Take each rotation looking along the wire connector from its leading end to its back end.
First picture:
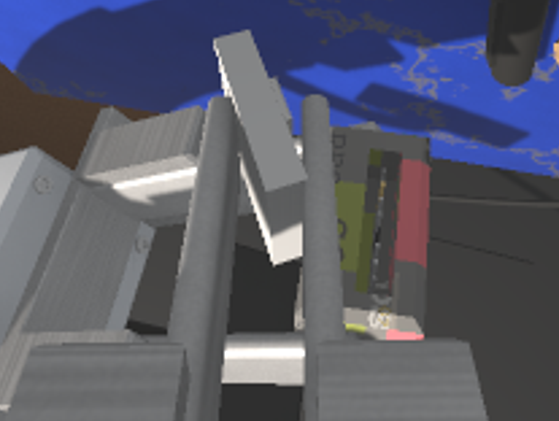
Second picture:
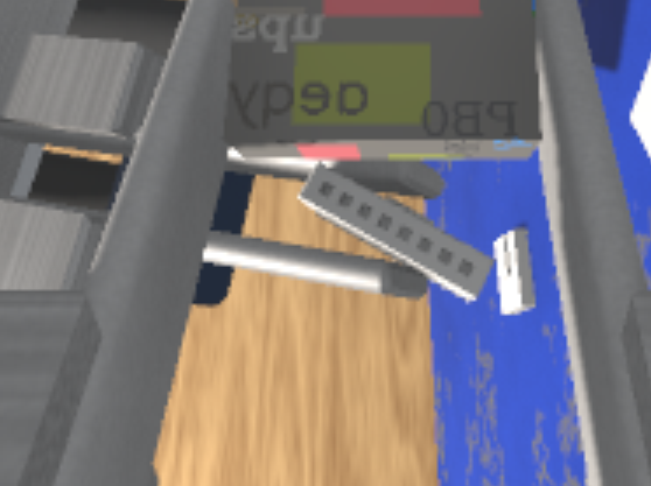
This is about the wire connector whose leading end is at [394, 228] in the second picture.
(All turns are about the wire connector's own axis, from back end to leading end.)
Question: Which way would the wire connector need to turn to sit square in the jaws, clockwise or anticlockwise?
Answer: Anticlockwise
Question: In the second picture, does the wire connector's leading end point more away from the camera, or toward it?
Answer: Toward
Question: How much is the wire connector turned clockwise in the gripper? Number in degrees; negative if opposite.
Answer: +18.5
